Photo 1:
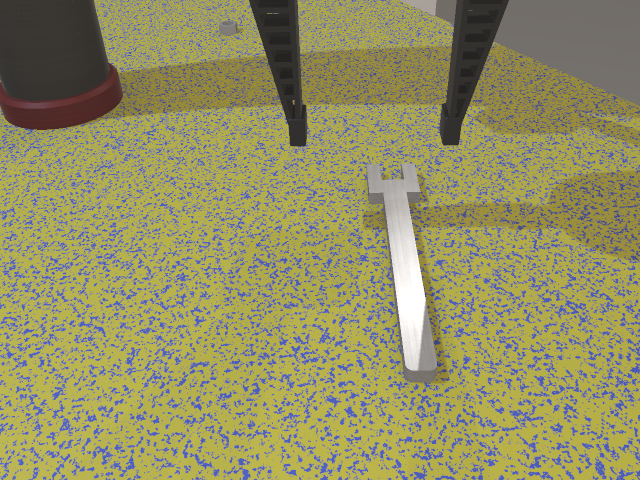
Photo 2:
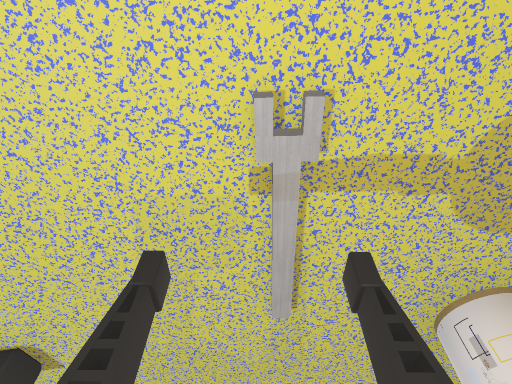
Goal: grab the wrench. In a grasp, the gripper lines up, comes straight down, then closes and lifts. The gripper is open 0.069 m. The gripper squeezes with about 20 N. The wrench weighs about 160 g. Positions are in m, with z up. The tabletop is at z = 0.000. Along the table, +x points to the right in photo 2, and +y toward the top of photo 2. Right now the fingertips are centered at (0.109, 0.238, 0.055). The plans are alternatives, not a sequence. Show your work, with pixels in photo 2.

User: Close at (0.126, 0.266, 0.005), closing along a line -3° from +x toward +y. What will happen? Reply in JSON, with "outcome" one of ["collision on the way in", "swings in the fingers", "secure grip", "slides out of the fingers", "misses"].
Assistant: Open fingertips: (219, 139) and (364, 146)
Their height above the table: 0.005 m
Way in: clear.
The fingers overlap it by 0.003 m from their tips.
Width at the pads: 0.030 m
Once gripped, the pads press on it head-on.
Weight: about 160 g
Center of mass: (284, 223), 0.052 m horizontally from the middle of where it's gripped
The pads can hold that.
Answer: {"outcome": "secure grip"}

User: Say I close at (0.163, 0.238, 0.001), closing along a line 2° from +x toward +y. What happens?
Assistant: Open fingertips: (293, 189) and (423, 186)
Their height above the table: 0.001 m
Way in: a finger hits the wrench at (294, 185).
Answer: A finger hits the wrench on the way in.
